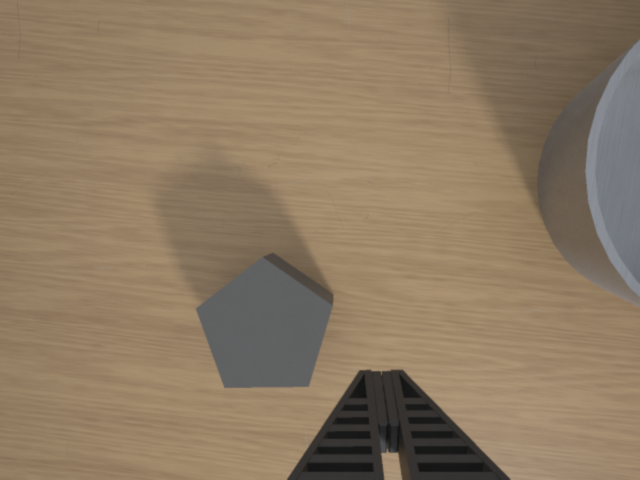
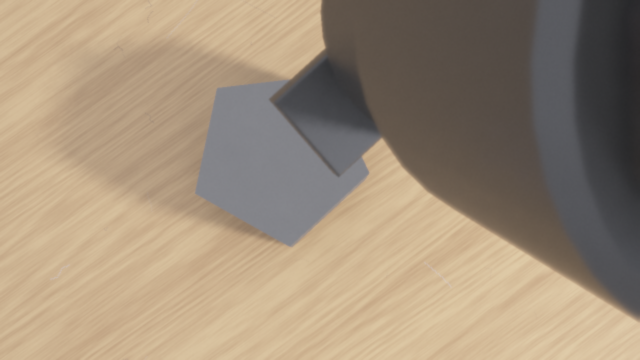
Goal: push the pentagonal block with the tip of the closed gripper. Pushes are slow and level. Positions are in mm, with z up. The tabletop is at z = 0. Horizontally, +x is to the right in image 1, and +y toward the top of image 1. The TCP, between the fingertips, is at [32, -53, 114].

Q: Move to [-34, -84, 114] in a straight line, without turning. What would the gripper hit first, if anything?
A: Nothing
